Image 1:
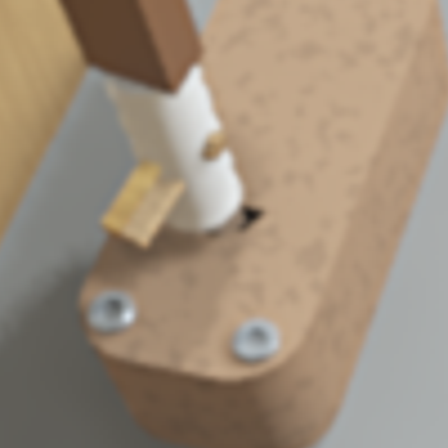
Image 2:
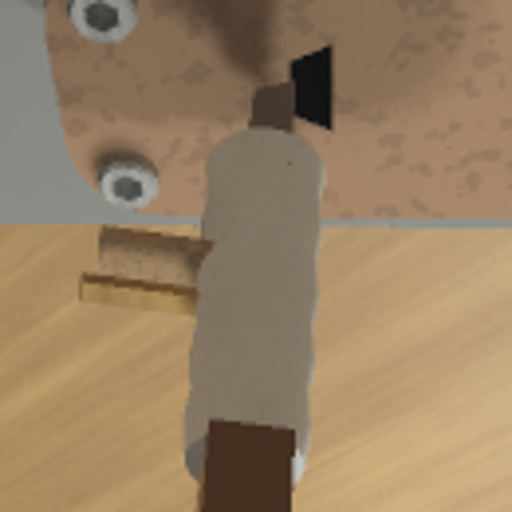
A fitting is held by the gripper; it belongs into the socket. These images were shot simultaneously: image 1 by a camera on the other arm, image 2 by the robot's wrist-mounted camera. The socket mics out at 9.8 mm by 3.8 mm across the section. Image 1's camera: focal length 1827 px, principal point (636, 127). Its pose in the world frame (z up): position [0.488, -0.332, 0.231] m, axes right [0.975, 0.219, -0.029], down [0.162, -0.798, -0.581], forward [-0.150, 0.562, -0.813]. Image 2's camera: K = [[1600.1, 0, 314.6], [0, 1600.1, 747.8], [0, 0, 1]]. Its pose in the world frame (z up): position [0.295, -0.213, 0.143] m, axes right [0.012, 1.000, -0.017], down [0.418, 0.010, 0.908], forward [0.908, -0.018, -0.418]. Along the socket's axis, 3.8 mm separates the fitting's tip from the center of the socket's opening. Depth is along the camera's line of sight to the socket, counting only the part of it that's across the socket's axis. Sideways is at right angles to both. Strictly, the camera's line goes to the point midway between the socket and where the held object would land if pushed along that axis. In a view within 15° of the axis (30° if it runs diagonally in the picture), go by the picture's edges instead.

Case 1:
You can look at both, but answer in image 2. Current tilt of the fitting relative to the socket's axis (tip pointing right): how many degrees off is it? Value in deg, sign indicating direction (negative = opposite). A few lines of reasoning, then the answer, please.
Tip at (269, 115)
30 mm back along its center line: (249, 401)
If it were straight, that would be at (258, 393)
The difference has a component of 9.8 px left
At about 12.42 px/mm, that's 9.8 / 12.42 = 0.8 mm
Its rear end leans asin(0.8 / 30) = 2° that way, so its tip points right
Final answer: 2
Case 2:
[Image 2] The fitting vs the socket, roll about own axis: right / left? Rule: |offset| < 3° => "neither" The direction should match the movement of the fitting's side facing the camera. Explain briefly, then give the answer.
Across its tip, its midline runs from (249, 112) to (289, 118)
Matched to the socket, that would run from (249, 114) to (289, 116)
So it's rolled about 9° right
Final answer: right
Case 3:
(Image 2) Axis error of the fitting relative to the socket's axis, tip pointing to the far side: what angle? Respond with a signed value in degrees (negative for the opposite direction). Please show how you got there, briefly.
If it were straight, the fitting would be seen about 44° from end-on
It's seen about 46° from end-on
Its rear end leans 46 - 44 = 2° to the far side, so its tip points to the near side
Final answer: -2
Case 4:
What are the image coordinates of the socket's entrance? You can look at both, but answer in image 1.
(228, 215)
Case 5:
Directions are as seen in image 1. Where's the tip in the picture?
(208, 221)
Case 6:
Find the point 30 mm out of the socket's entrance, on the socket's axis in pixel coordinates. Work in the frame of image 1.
(175, 78)
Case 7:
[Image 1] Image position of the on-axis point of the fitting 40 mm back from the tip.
(137, 38)
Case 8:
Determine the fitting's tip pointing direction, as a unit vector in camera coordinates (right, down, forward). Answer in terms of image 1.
[0.00, 0.55, 0.83]
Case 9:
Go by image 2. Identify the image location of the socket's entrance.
(311, 89)
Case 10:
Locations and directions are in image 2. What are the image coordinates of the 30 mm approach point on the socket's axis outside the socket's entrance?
(304, 359)
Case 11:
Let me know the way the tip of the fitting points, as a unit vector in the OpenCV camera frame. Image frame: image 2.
[0.04, -0.92, 0.38]
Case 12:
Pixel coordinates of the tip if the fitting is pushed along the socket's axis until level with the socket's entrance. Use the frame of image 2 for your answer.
(270, 83)
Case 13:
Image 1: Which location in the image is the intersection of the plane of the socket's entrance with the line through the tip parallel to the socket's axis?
(214, 237)
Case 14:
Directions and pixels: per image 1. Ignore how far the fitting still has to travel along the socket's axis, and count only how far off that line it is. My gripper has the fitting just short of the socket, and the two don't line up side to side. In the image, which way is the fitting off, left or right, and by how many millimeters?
Left, 2.7 mm
